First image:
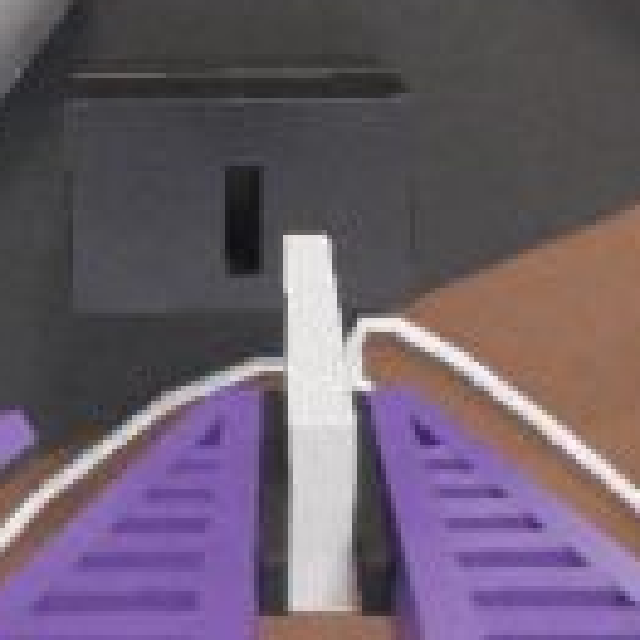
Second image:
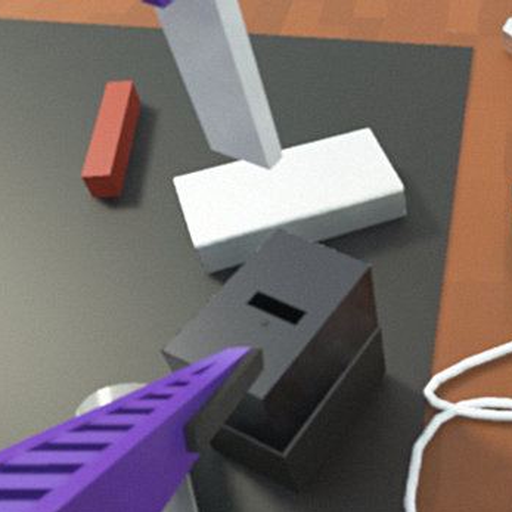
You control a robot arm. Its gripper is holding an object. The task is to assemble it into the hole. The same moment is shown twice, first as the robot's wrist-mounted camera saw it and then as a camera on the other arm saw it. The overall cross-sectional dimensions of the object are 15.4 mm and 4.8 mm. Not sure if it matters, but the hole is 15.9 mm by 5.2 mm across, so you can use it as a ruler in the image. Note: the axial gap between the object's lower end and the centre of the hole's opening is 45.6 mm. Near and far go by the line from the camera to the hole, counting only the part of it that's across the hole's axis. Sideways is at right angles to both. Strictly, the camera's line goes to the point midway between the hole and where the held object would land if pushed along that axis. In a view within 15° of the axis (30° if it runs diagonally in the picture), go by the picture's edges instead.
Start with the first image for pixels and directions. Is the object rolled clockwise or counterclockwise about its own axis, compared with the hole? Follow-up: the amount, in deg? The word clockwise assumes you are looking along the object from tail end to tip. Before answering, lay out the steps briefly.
Across its tip, its midline runs from [286, 299] to [327, 299]
Matched to the hole, that would run from [286, 299] to [327, 299]
So it's rolled about 0°
Answer: 0 deg
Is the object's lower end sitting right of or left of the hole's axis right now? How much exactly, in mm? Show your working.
Tip at [306, 299], hole at [243, 221]
Gap along the axis ≈ 45.6 mm
Pushed straight in, it lands at [279, 217]
Its miss has a component of 36.1 px right
Scale that way ≈ 6.93 px/mm
Offset = 36.1 / 6.93 = 5.2 mm
Answer: Right, 5.2 mm
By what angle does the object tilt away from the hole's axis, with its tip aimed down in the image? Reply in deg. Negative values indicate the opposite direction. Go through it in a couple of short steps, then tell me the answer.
Tip at [306, 299]
50 mm back along its center line: [317, 450]
If it were straight, that would be at [357, 450]
The difference has a component of 0.7 px up in the image
At about 11.07 px/mm, that's 0.7 / 11.07 = 0.1 mm
Its tail end leans asin(0.1 / 50) = 0° that way
Answer: 0
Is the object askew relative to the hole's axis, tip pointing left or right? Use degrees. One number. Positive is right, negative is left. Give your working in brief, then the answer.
Tip at [306, 299]
50 mm back along its center line: [317, 450]
If it were straight, that would be at [357, 450]
The difference has a component of 39.7 px left
At about 11.76 px/mm, that's 39.7 / 11.76 = 3.4 mm
Its tail end leans asin(3.4 / 50) = 4° that way, so its tip points right
Answer: 4
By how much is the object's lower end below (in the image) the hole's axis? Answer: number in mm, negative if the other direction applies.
-0.4
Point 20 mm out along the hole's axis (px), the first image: [250, 252]
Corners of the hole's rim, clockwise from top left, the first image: [224, 166], [261, 165], [262, 274], [226, 275]
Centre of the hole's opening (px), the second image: [276, 308]
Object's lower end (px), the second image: [247, 153]
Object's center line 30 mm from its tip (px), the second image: [201, 22]
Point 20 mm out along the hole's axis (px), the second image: [259, 254]
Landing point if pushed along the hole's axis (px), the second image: [286, 294]
